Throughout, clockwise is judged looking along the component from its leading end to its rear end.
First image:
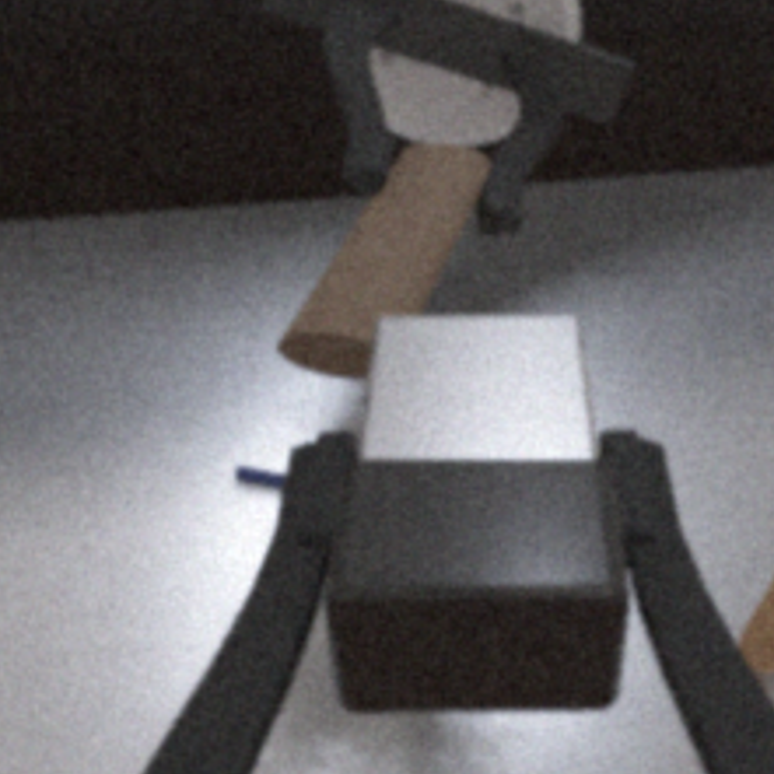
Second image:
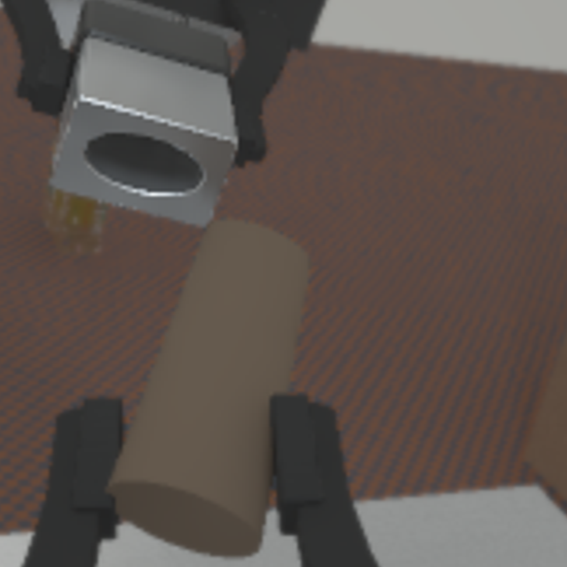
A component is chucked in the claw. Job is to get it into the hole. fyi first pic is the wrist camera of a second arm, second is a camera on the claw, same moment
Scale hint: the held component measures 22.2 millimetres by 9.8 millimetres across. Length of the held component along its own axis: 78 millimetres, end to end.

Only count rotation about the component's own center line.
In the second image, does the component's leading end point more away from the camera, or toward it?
Away

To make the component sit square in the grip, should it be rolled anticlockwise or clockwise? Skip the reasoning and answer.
Clockwise

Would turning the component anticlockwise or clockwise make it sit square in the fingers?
Clockwise
